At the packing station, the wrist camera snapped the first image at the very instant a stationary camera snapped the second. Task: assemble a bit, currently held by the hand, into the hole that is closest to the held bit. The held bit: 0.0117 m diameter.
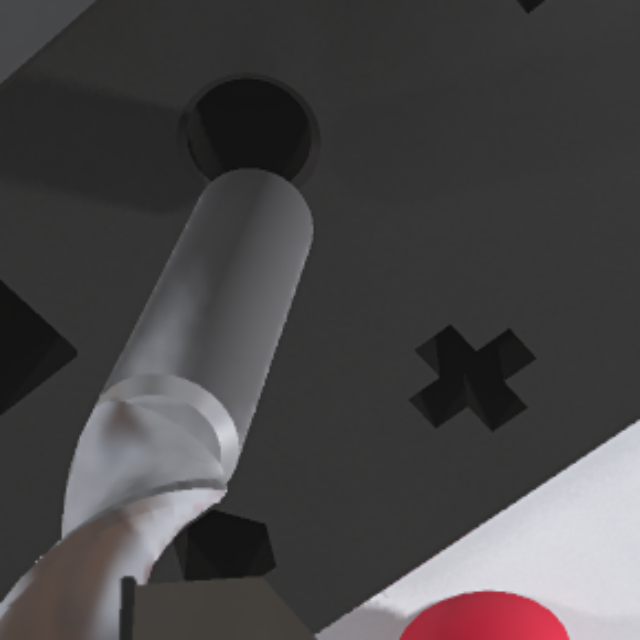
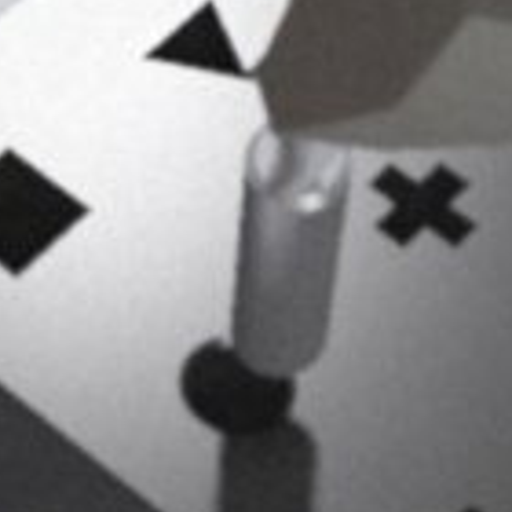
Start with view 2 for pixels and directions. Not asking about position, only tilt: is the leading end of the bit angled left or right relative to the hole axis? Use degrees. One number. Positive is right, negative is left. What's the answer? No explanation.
2

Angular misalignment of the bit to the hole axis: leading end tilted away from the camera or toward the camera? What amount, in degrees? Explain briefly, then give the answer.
If it were straight, the bit would be seen about 33° from end-on
It's seen about 24° from end-on
Its back end leans 33 - 24 = 9° toward the camera, so its leading end points away from the camera
So: away, 9°

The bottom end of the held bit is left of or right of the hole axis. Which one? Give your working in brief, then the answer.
Leading end at (278, 335), hole at (237, 385)
Gap along the axis ≈ 9.5 mm
Pushed straight in, it lands at (269, 377)
Its miss has a component of 29.4 px right
Scale that way ≈ 8.25 px/mm
Offset = 29.4 / 8.25 = 3.6 mm
So: right

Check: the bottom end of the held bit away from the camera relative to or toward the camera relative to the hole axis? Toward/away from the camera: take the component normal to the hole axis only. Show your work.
View 2: leading end at (278, 335), hole at (237, 385)
View 1: leading end at (255, 221), hole at (249, 141)
Let g be the gap along the axis, d the offset away from view 2's camera, and s the offset to the right in view 2
s ≈ 3.6 mm
In view 2 it looks 6.8 mm out along the axis: 0.53 g + 0.85 d - 0.01 s = 6.8
In view 1 it looks 1.0 mm across the axis (right is positive): 0.96 d - 0.27 s = 1.0
Solving: g = 9.6 mm, d = 2.1 mm
So: away
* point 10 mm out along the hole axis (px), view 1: (246, 185)
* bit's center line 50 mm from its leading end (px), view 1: (151, 471)
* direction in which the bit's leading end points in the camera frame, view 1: [0.08, -0.53, 0.85]
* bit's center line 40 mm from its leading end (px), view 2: (295, 184)
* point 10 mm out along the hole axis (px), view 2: (246, 341)
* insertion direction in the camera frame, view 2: [-0.04, 0.63, 0.77]
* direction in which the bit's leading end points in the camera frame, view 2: [0.03, 0.51, 0.86]
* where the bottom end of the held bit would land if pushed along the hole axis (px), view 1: (257, 178)

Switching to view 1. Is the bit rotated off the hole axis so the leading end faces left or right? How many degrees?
right, 8°
